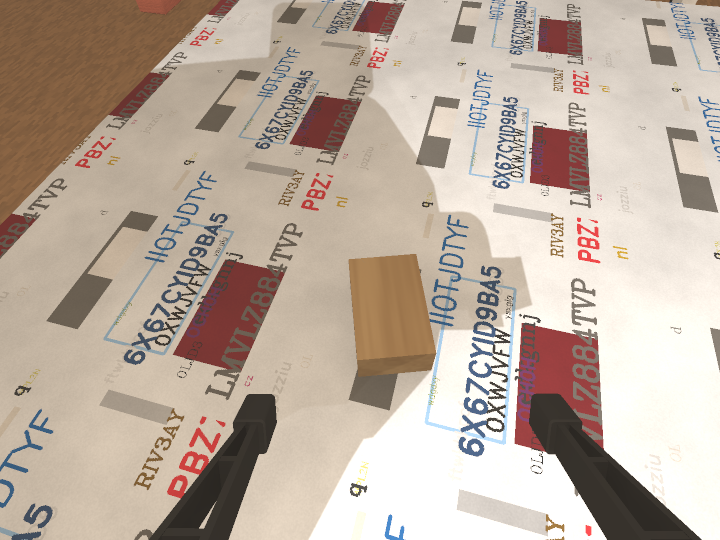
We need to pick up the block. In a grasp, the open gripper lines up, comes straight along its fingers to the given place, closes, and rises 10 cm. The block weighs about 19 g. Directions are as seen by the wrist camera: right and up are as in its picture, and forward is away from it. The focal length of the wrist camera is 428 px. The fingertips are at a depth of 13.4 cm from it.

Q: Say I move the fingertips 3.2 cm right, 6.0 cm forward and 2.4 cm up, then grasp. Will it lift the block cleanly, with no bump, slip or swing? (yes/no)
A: no

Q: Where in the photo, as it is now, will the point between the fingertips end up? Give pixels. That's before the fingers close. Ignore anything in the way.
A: [459, 313]
